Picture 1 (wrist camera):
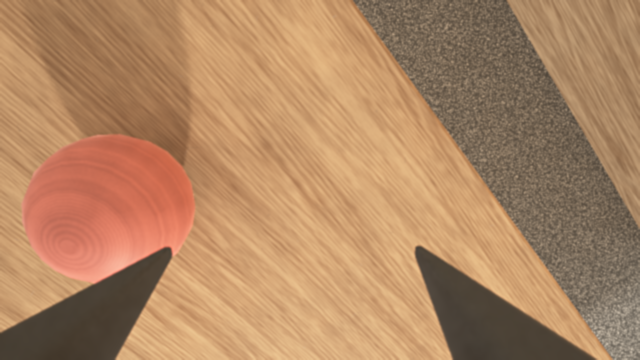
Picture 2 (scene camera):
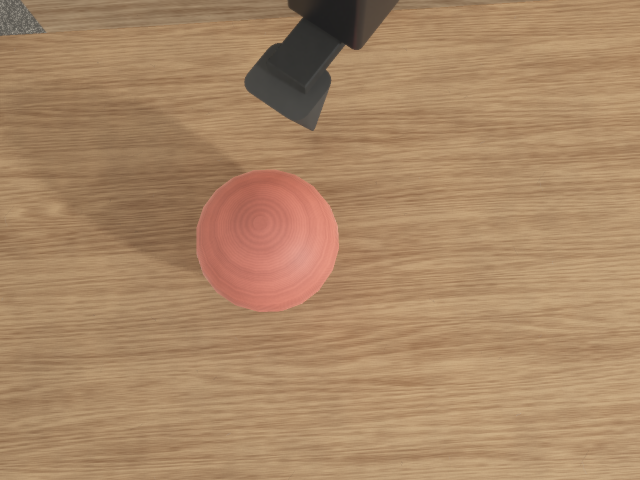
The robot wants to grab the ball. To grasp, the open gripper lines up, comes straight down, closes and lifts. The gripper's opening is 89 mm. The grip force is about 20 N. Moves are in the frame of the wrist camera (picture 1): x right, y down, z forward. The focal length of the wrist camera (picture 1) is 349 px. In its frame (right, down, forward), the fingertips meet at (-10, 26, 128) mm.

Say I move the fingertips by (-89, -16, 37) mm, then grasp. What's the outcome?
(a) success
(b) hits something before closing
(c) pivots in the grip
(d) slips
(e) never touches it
a
